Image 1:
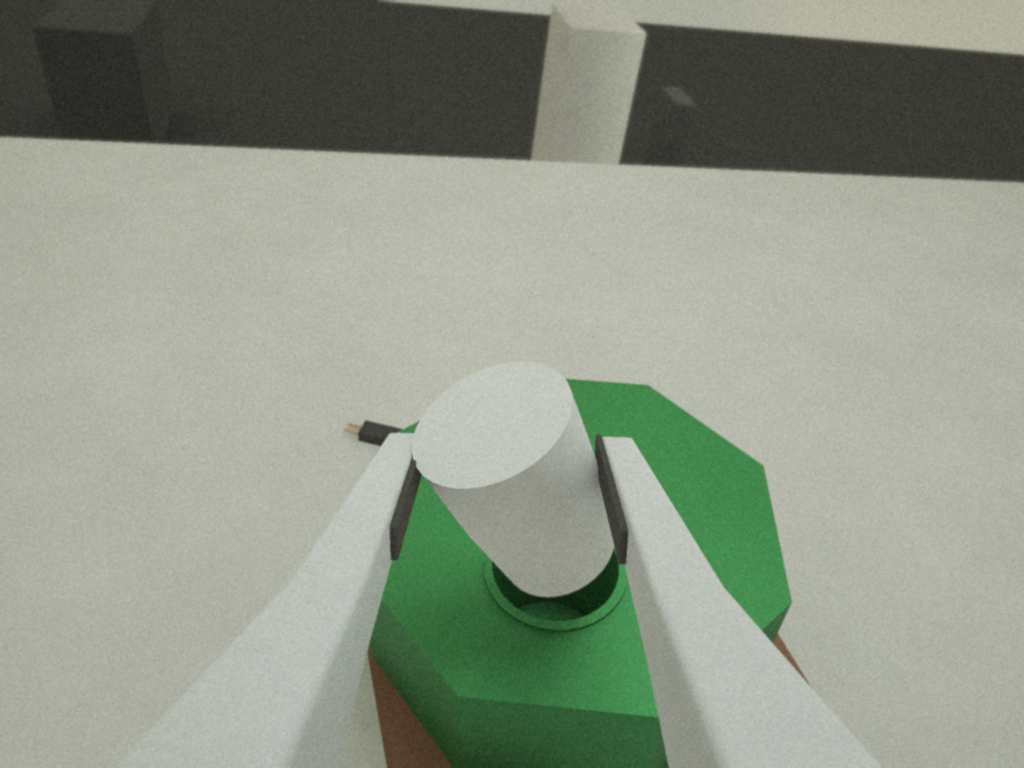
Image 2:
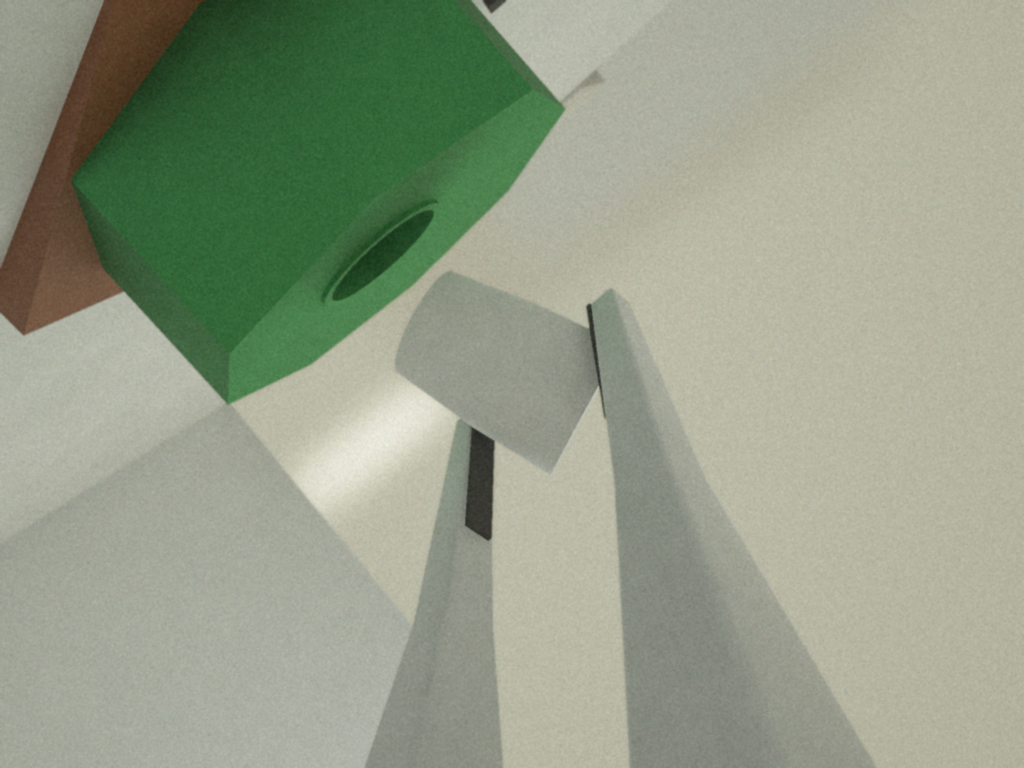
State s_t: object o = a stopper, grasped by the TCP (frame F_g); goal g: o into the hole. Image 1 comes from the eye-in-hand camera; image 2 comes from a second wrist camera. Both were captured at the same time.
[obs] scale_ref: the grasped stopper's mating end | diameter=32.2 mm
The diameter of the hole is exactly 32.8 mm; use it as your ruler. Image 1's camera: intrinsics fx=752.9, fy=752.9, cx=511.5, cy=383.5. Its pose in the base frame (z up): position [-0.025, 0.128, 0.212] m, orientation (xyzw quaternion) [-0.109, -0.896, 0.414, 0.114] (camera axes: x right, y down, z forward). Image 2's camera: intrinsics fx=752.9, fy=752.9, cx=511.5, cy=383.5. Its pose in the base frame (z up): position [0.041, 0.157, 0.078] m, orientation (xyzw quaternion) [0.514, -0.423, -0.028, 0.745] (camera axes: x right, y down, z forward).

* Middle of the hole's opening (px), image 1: [555, 564]
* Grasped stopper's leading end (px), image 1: [558, 545]
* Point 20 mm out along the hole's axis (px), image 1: [559, 515]
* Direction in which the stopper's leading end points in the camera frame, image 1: [0.35, 0.71, 0.61]
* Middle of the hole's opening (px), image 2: [383, 256]
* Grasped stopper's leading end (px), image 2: [425, 322]
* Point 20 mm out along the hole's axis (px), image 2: [438, 317]
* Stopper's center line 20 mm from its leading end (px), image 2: [499, 362]
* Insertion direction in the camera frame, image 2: [-0.67, -0.75, -0.04]
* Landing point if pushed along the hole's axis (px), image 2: [369, 260]
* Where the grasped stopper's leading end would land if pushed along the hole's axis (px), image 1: [554, 593]

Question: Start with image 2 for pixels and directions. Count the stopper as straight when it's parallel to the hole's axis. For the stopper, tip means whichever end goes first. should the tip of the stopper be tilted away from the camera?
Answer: no

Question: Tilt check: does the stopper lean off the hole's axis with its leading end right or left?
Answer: Left

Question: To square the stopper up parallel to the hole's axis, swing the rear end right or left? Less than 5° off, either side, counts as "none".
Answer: Left

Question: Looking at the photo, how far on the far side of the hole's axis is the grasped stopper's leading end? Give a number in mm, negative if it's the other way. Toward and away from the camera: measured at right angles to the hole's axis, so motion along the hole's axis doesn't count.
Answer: -7.9

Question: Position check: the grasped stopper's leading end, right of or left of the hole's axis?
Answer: Left
